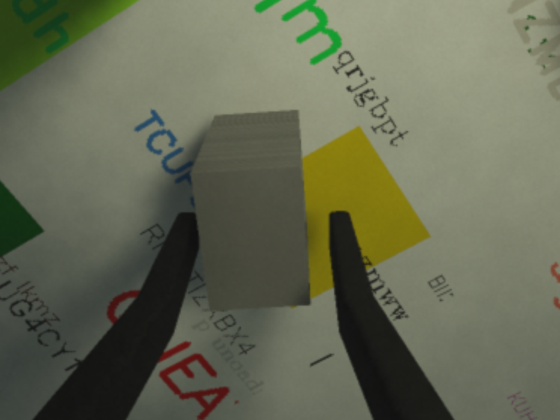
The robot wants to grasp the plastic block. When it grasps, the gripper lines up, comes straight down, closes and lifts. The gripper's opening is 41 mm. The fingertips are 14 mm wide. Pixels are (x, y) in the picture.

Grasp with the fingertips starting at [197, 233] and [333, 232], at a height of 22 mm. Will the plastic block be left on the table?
No
